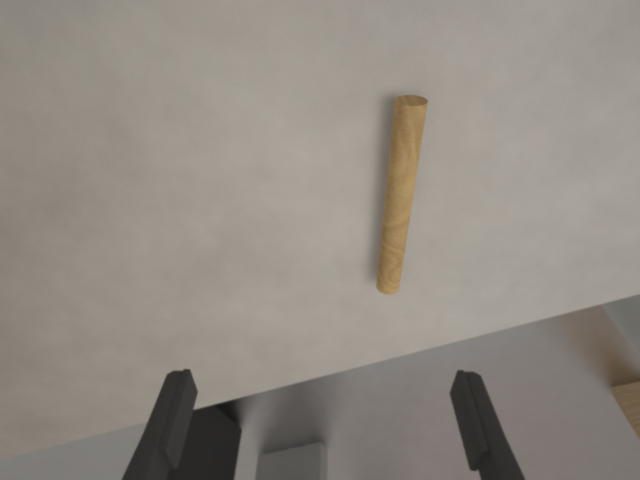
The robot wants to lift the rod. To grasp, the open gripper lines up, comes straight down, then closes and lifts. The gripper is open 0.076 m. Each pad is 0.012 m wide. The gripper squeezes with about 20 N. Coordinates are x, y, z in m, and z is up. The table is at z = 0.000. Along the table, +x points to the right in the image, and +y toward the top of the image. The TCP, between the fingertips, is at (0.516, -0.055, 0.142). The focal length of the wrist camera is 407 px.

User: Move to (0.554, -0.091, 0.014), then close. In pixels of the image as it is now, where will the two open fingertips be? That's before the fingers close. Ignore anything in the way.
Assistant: (324, 224) and (451, 224)

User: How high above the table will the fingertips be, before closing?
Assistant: 0.014 m

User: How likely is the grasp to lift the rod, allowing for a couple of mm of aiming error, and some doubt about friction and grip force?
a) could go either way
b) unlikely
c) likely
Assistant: a

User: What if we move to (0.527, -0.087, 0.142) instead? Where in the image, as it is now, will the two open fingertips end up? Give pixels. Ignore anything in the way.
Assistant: (244, 434) and (465, 435)

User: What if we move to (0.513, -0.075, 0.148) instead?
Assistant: (193, 432) and (434, 433)

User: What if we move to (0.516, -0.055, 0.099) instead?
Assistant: (223, 278) and (424, 279)

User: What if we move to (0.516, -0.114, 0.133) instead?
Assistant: (228, 445) and (417, 446)
